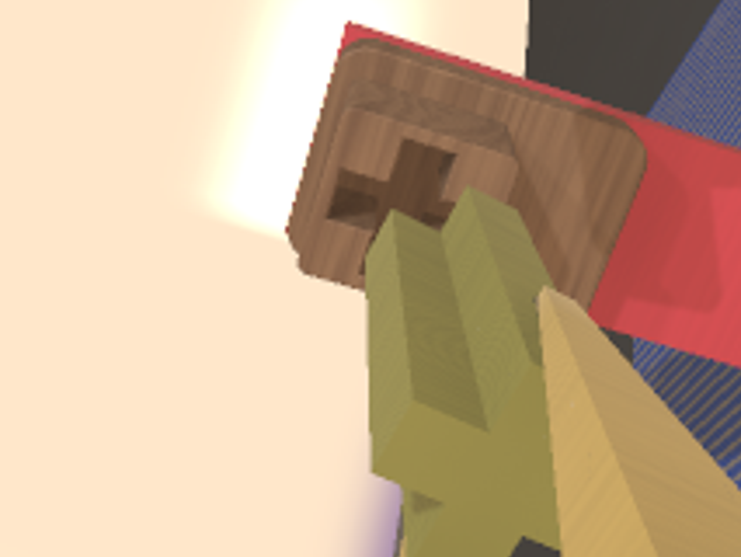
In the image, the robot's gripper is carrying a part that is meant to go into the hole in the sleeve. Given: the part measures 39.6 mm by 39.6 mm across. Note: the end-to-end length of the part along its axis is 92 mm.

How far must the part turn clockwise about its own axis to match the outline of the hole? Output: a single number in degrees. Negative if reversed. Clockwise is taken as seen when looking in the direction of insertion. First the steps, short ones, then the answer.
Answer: Across its tip, its midline runs from [378, 233] to [523, 302]
Matched to the hole, that would run from [372, 246] to [529, 289]
So it's rolled about 10° clockwise
So: -10
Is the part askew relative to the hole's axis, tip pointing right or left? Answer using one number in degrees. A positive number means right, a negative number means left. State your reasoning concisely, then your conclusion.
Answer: Tip at [452, 268]
50 mm back along its center line: [475, 362]
If it were straight, that would be at [459, 368]
The difference has a component of 16.1 px right
At about 5.18 px/mm, that's 16.1 / 5.18 = 3.1 mm
Its rear end leans asin(3.1 / 50) = 4° that way, so its tip points left
So: -4
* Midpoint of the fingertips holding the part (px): [489, 398]
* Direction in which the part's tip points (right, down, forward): [-0.10, -0.32, 0.94]
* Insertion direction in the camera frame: [-0.03, -0.34, 0.94]
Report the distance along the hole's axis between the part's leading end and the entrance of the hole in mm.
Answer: Can't tell exactly at this size: about 10 to 38 mm. A closer look would help.
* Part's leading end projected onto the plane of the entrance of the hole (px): [448, 224]
